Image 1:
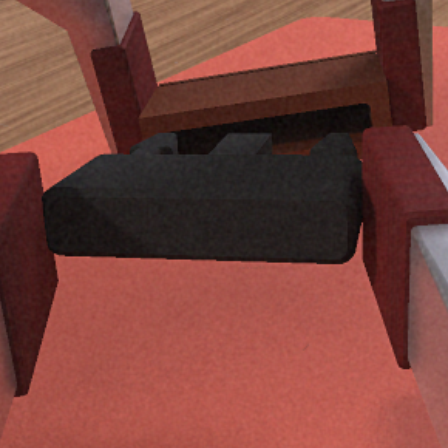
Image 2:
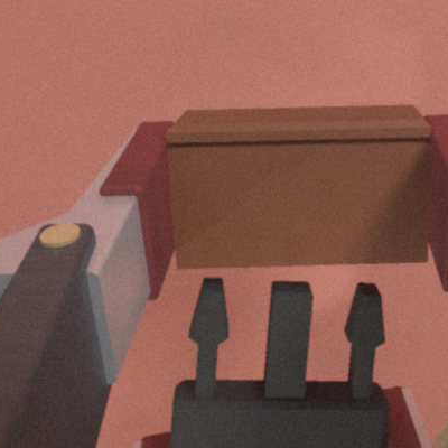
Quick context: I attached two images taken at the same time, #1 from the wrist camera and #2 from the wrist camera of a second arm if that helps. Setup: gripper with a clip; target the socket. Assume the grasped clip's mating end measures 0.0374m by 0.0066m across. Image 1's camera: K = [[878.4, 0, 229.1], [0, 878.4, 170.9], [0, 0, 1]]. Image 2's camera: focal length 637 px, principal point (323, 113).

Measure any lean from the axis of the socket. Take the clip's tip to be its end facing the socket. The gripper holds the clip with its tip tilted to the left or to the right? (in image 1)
The tip is tilted to the right.

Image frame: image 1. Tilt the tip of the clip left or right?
Left

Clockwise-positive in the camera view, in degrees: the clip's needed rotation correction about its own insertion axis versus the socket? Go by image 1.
-6.6°

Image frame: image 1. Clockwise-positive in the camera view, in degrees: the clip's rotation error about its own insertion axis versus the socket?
6.6°

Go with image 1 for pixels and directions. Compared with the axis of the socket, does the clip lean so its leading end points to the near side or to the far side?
far side
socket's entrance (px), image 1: (266, 136)
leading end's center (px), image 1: (251, 151)
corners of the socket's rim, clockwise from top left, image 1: (159, 133), (369, 102), (374, 140), (167, 169)
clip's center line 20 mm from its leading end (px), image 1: (226, 182)
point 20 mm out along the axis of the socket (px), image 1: (261, 175)
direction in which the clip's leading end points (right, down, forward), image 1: [0.21, -0.25, 0.94]
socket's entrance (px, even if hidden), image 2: (303, 249)
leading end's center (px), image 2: (292, 286)
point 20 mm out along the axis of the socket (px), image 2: (305, 344)
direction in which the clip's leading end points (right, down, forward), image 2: [0.09, -0.99, -0.12]
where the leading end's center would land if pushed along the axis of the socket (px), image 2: (291, 249)
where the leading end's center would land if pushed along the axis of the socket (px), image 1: (253, 137)
